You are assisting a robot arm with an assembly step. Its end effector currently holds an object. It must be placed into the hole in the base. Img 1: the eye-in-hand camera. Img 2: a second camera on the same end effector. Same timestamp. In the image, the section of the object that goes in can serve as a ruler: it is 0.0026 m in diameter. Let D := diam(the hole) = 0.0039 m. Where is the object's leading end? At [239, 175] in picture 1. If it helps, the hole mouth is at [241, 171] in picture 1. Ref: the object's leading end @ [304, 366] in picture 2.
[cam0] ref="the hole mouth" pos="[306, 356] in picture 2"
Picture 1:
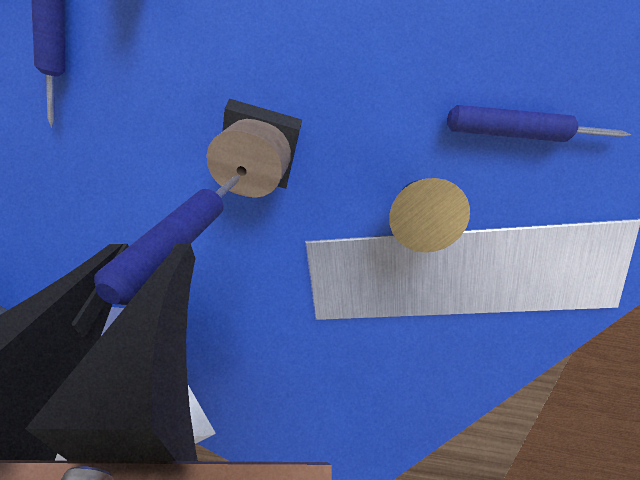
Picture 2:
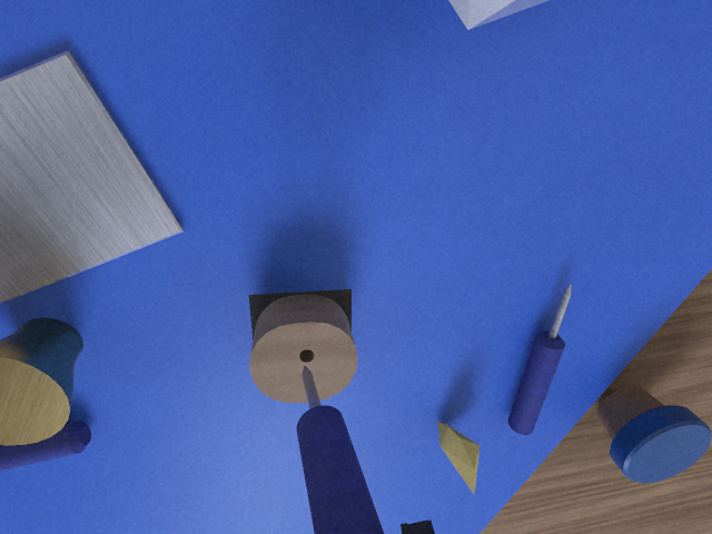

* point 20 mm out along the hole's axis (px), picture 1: [223, 192]
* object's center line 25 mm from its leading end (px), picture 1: [205, 205]
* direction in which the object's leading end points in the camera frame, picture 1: [0.23, -0.52, 0.82]
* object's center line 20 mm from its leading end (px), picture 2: [318, 416]
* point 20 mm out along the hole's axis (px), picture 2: [310, 405]
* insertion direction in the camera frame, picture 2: [-0.15, -0.33, 0.93]
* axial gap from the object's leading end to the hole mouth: 4.5 mm
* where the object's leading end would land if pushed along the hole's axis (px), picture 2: [304, 356]
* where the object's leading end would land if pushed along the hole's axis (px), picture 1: [243, 171]
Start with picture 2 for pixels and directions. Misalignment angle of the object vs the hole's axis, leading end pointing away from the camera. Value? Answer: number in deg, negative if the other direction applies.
+2
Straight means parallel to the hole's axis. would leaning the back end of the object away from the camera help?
yes
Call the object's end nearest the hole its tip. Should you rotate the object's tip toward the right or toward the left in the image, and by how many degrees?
Toward the right, 6°
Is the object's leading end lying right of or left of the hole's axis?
left
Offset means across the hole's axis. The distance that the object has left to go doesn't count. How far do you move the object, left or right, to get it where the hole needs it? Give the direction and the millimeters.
0.7 mm right
